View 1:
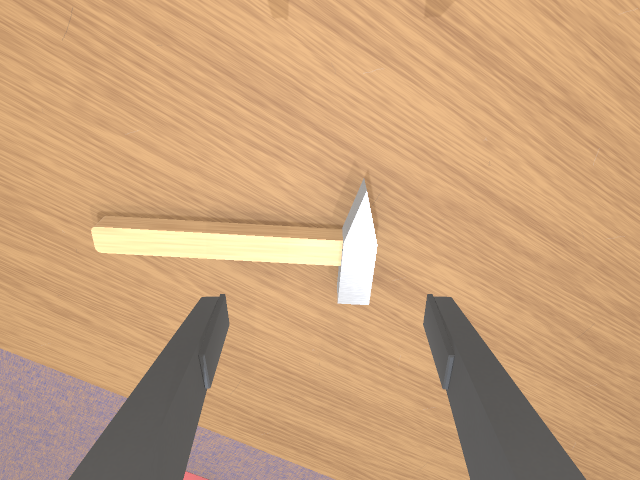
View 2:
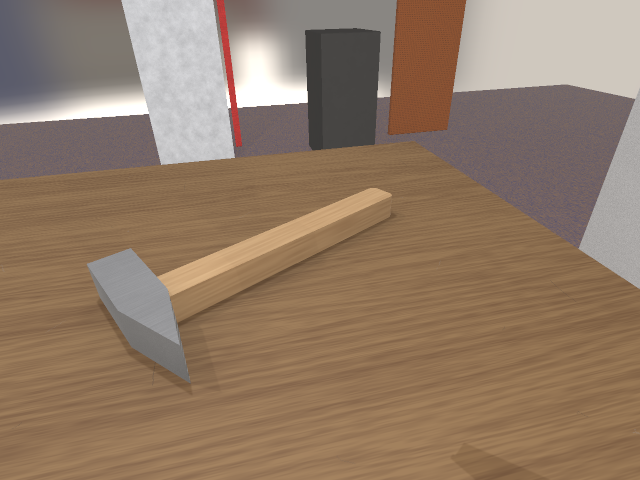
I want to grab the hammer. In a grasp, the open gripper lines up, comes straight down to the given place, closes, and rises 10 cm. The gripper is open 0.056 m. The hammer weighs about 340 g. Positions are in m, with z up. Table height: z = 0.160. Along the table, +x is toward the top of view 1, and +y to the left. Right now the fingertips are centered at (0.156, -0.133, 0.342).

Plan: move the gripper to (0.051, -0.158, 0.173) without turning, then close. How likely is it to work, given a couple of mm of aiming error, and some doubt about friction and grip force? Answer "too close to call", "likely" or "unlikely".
likely

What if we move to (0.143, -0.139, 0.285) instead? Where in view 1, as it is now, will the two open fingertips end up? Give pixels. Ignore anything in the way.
(275, 250) and (410, 250)

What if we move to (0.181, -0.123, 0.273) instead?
(230, 151) and (372, 150)

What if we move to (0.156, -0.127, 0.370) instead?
(180, 385) and (426, 386)

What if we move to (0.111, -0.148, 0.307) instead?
(294, 345) and (432, 345)

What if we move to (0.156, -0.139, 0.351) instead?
(245, 330) and (456, 330)

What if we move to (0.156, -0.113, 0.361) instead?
(133, 357) and (361, 358)

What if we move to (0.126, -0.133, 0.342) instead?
(238, 385) and (414, 385)

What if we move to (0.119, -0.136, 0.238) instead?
(279, 244) and (383, 244)
